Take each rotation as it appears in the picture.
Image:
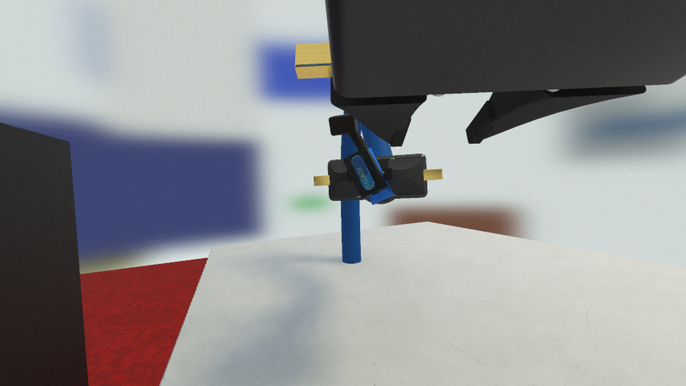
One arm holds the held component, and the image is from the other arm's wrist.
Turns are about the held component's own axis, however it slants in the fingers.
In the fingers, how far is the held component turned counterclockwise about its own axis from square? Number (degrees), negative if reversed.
24
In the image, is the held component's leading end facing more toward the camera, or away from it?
Toward
